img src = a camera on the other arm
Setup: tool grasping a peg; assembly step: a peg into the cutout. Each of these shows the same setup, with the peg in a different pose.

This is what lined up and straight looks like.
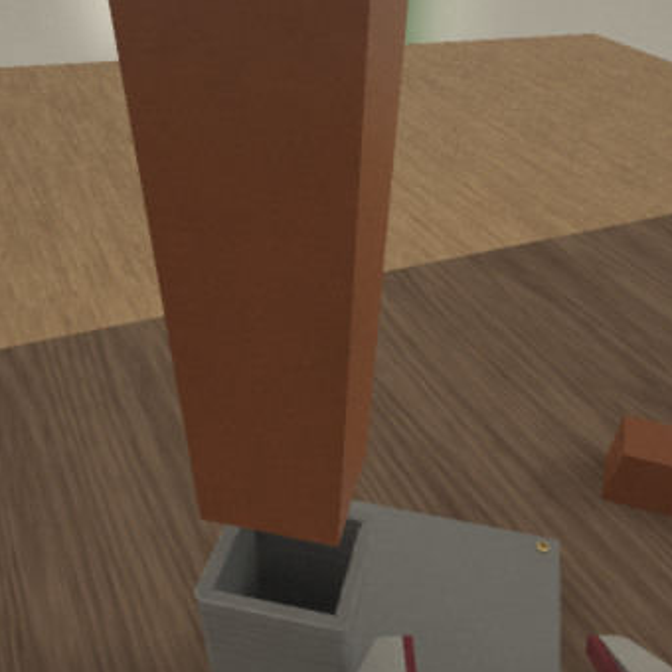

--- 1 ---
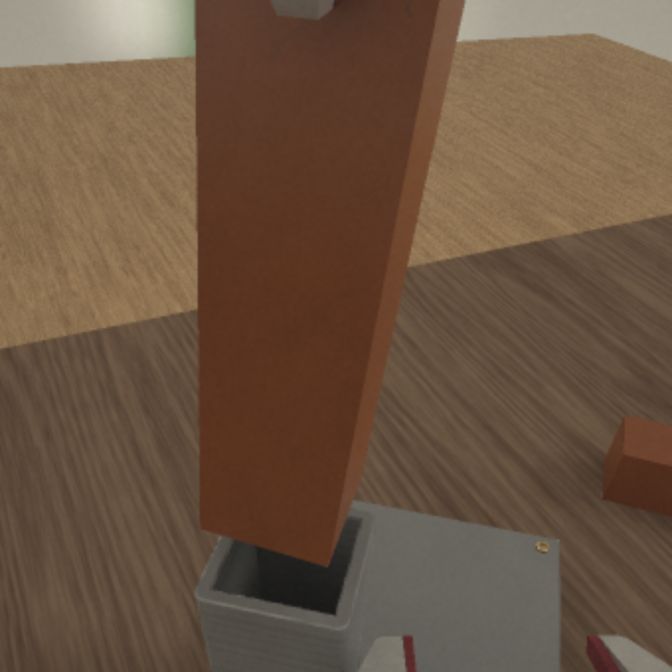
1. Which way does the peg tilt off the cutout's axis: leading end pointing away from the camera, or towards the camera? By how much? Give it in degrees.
3° towards
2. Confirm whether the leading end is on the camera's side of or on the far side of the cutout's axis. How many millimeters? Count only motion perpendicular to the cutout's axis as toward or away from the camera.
2.0 mm to the far side
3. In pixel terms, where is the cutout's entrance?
(290, 551)

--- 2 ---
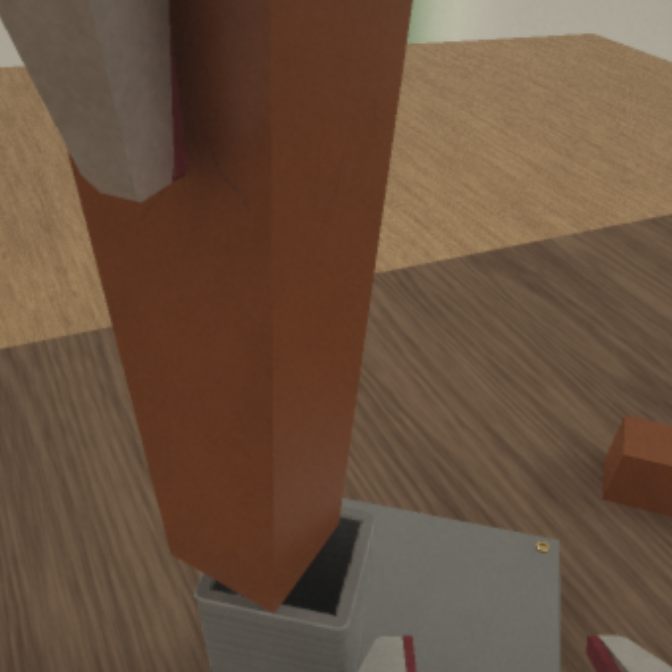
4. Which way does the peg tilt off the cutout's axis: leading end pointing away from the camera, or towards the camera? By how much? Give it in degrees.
8° away
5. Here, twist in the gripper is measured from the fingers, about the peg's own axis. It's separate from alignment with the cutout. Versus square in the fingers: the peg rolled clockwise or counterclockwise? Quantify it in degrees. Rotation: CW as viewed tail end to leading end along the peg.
8° clockwise
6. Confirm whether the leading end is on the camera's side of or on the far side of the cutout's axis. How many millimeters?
1.9 mm to the far side
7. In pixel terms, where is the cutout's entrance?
(290, 551)

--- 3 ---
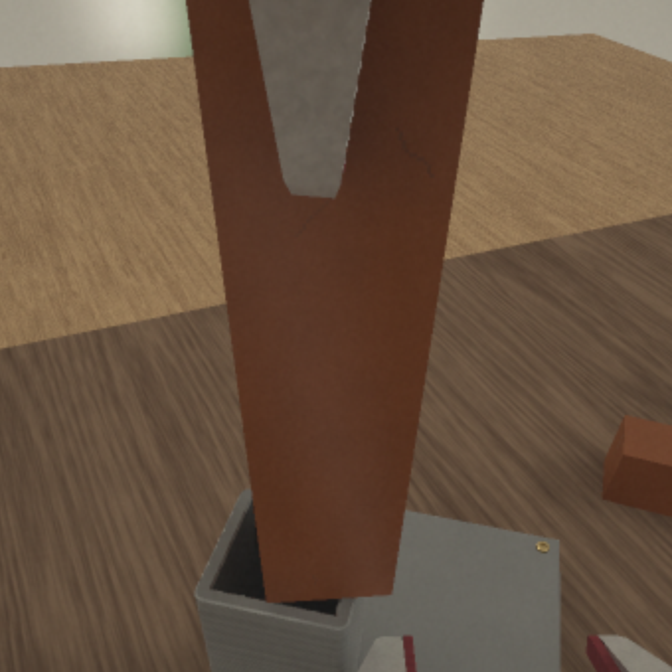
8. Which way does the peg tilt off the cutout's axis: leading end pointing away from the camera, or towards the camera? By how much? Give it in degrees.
4° away
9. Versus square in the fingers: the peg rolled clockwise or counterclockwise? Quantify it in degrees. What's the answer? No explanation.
9° counterclockwise
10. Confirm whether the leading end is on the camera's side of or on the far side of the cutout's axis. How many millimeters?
0.2 mm to the far side
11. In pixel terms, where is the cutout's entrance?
(290, 551)

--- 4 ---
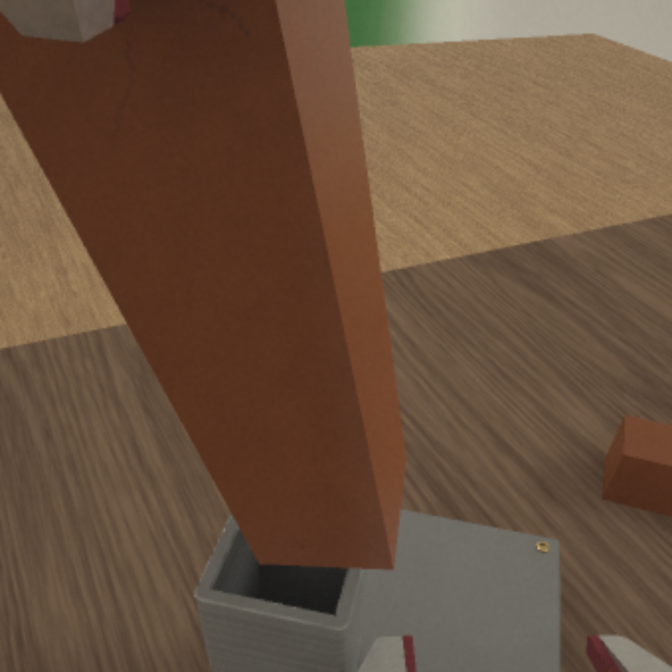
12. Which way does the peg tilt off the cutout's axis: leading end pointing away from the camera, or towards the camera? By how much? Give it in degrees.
8° away
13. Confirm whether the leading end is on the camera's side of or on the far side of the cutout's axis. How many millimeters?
2.4 mm to the camera's side
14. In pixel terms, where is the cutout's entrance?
(290, 551)

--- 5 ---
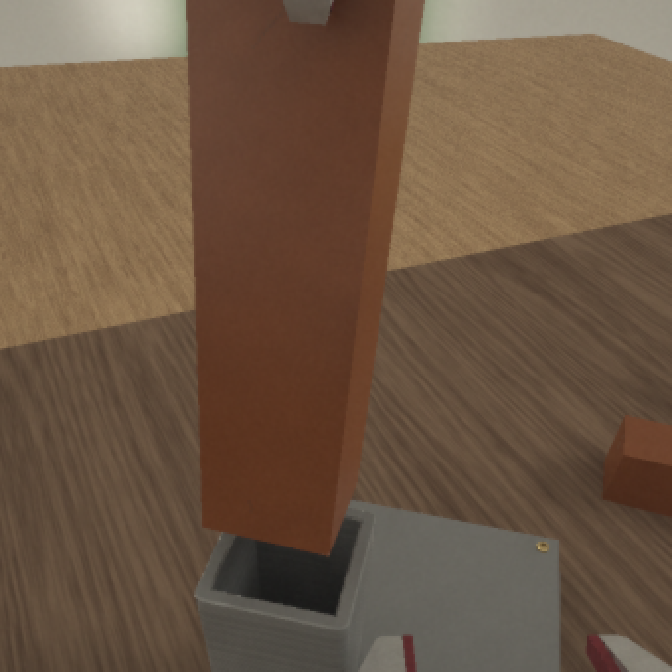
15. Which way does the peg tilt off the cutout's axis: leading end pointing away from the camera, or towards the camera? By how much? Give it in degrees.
10° towards
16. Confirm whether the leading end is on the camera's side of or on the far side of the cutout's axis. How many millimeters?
3.6 mm to the far side
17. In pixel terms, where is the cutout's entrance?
(290, 551)

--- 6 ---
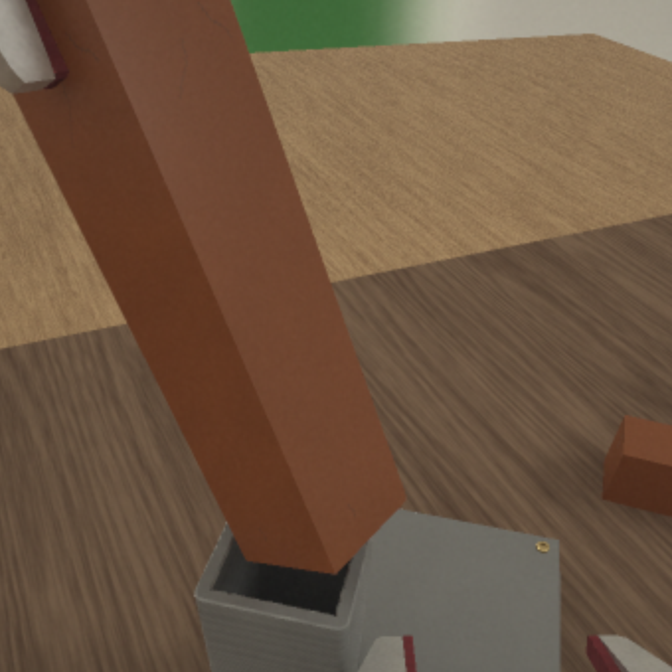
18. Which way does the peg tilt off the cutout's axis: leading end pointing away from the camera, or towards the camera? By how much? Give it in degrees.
22° towards
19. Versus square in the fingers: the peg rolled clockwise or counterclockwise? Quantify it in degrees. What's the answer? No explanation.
1° clockwise
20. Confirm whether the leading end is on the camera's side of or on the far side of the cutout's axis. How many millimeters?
0.1 mm to the far side
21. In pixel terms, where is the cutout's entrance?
(290, 551)

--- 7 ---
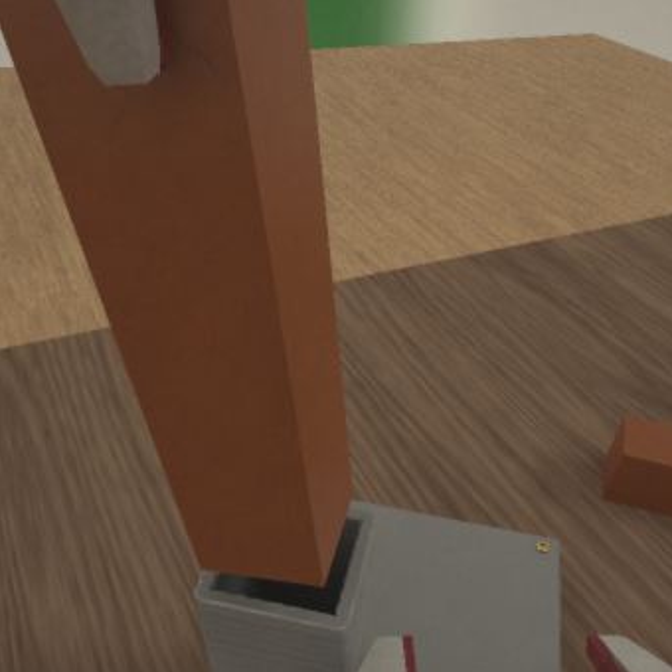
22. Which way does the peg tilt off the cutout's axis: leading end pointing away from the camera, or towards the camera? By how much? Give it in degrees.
3° towards
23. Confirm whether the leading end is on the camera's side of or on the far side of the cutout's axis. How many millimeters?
0.7 mm to the far side
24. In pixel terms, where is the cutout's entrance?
(290, 551)
